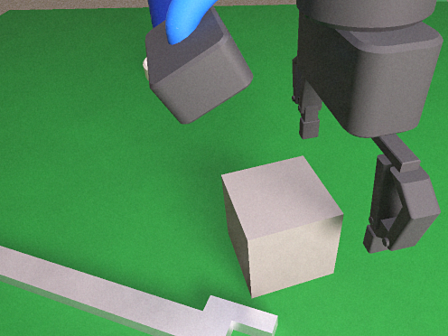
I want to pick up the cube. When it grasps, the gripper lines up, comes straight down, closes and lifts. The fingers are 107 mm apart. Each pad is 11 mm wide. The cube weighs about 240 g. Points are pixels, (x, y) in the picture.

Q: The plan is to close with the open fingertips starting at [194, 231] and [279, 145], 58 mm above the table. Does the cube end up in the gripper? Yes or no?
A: No
